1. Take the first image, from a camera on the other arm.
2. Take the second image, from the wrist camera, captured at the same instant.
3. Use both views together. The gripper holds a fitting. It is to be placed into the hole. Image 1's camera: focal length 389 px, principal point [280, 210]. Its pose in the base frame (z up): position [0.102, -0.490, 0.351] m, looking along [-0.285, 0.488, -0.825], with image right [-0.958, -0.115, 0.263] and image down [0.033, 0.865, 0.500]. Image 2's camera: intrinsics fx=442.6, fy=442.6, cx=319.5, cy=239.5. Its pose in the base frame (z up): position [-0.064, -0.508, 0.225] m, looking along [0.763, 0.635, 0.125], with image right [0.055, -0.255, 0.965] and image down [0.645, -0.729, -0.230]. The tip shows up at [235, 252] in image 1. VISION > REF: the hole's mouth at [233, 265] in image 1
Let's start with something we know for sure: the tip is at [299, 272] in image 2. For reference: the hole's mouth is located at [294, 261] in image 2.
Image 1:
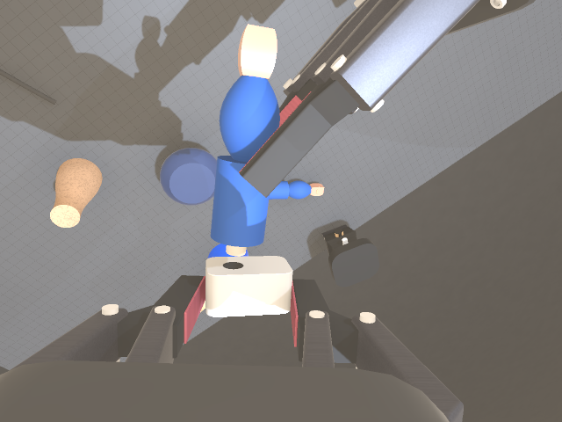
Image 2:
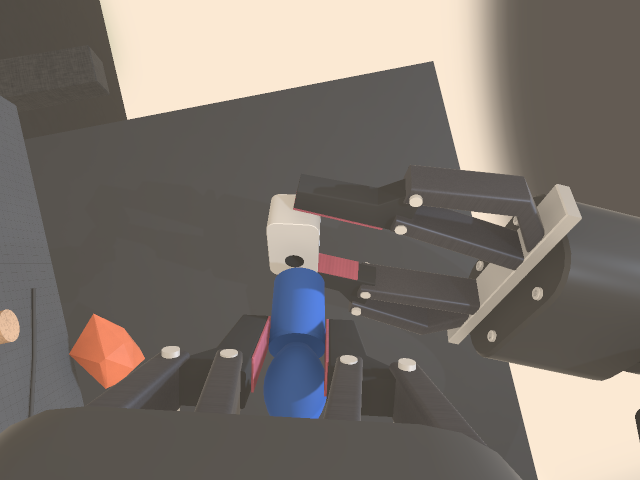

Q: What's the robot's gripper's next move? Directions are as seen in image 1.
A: Swing the fitting's rear end 4° left and 2° away from the camera, pivoting on its tip. Shift the fitting 0.8 mm left and 2.5 mm away from the camera. Then guide it straight in.
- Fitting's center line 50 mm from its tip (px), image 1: [250, 114]
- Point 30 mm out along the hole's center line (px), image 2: [287, 326]
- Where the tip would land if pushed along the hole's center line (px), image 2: [300, 260]
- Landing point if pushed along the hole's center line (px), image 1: [235, 267]

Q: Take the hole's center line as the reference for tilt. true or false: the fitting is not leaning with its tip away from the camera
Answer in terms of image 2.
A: false

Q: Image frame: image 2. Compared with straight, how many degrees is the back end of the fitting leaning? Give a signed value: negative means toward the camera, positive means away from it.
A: -4°
